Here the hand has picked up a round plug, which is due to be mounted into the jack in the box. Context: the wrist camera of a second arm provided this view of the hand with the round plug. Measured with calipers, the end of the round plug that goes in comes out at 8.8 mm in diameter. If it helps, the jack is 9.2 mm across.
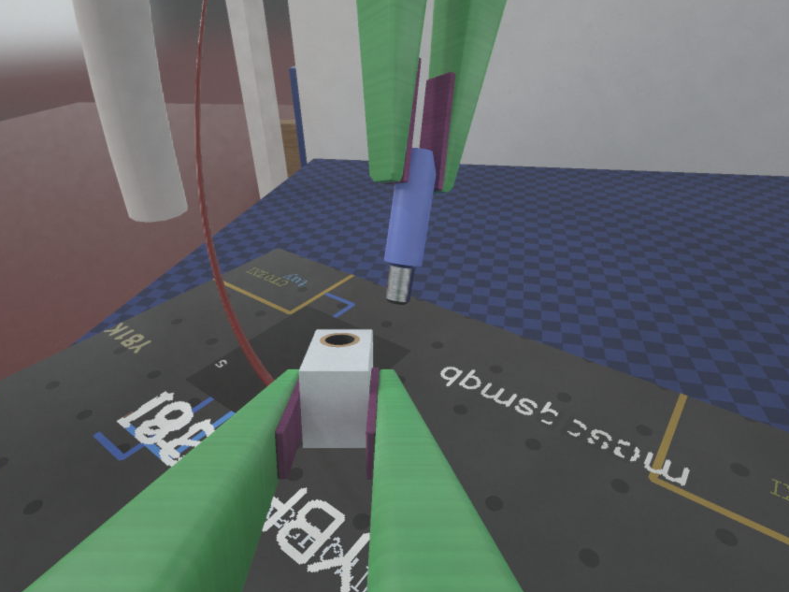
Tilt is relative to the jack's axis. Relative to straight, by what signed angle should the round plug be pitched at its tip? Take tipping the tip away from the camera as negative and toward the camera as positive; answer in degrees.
-6°

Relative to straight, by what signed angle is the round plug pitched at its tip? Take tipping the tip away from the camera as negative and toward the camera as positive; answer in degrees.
+6°

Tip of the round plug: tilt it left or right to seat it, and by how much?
Right by 9°

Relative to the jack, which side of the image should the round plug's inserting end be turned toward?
Right

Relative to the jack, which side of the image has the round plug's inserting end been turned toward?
Left

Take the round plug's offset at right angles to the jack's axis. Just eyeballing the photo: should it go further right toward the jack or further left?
It should go further left.

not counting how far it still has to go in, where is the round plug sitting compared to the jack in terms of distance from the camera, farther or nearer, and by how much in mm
farther, 22.4 mm

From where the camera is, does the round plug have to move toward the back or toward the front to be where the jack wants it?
front
